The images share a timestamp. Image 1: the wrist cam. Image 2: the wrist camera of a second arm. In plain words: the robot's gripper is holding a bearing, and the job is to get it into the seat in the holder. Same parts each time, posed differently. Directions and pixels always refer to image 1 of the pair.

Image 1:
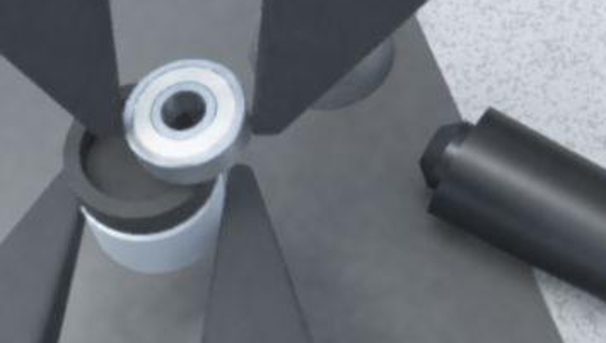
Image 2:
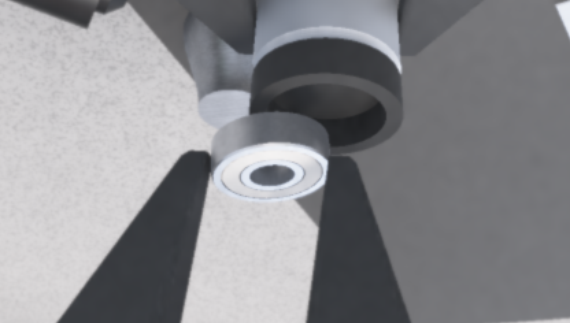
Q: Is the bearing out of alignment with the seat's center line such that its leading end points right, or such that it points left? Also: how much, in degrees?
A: 7° right
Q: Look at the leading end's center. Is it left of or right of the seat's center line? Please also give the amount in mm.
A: 8.3 mm right
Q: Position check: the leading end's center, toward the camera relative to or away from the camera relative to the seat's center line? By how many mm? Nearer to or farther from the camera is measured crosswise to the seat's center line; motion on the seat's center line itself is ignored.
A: 1.7 mm toward

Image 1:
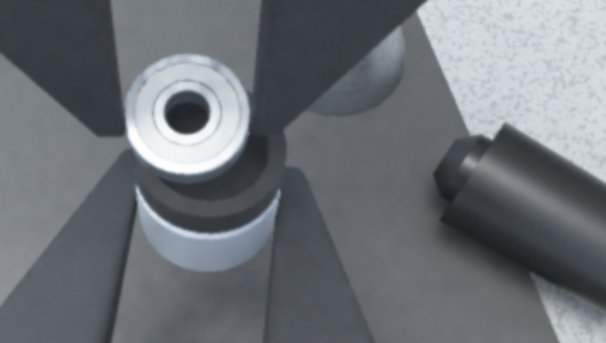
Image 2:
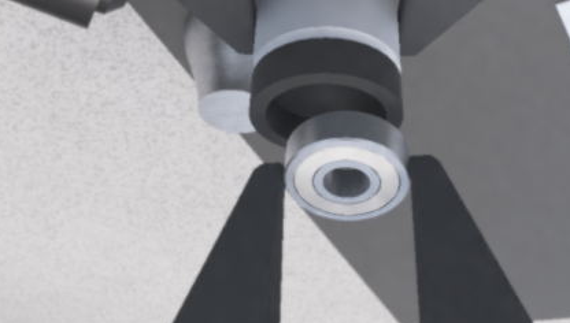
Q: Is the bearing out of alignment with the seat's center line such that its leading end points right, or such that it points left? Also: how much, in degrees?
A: 0°
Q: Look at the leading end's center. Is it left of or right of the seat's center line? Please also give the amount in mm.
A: 3.2 mm left
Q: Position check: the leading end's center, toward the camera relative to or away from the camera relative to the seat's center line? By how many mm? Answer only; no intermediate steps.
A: 0.1 mm away

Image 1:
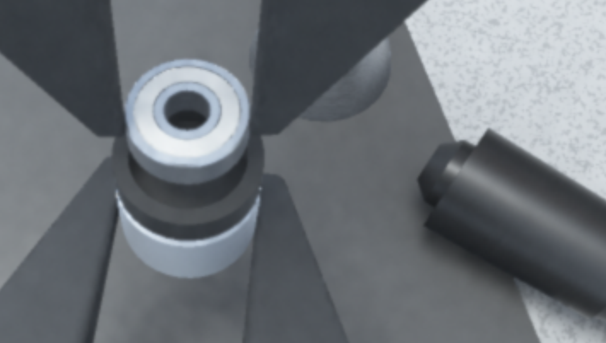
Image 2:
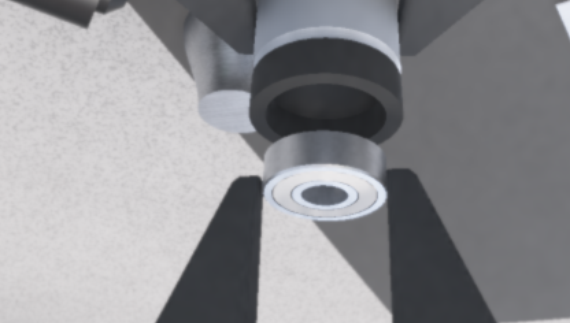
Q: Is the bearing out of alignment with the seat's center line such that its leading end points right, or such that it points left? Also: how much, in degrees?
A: 0°
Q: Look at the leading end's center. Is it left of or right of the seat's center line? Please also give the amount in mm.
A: 0.0 mm
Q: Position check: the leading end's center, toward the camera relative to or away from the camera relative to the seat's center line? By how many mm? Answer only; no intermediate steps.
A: 0.0 mm

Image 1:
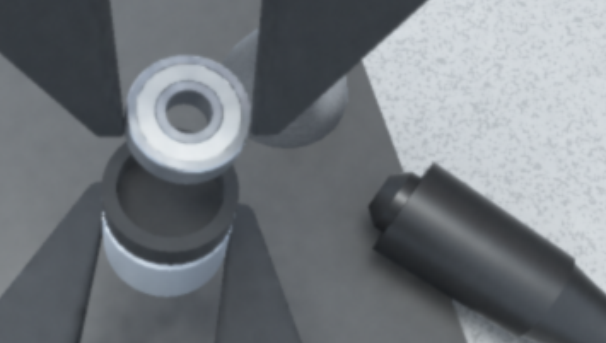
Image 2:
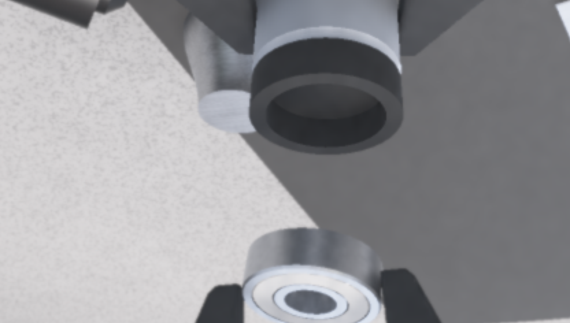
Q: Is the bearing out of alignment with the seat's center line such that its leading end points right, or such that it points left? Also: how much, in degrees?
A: 4° left
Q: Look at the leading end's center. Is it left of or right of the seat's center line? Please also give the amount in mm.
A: 1.2 mm right
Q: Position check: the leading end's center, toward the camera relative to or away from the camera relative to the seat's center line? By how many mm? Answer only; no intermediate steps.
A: 1.4 mm toward
